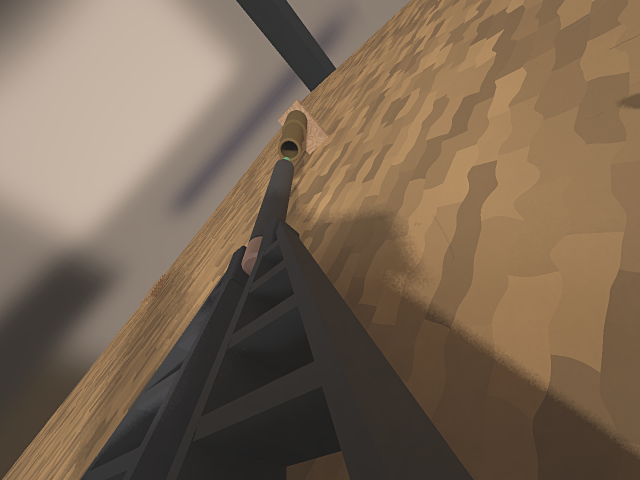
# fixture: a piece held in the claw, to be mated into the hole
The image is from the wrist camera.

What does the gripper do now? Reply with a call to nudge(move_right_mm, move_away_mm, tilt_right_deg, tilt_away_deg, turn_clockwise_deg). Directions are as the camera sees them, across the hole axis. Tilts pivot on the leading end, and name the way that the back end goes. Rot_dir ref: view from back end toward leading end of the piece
nudge(0.1, 0.0, 0, 0, 0)
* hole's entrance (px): (289, 150)
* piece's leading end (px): (287, 157)
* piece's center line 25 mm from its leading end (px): (283, 172)
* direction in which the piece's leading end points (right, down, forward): [-0.01, -0.60, 0.80]
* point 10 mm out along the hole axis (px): (288, 155)
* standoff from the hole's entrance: 13.5 mm
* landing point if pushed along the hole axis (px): (289, 150)
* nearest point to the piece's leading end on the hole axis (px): (287, 157)
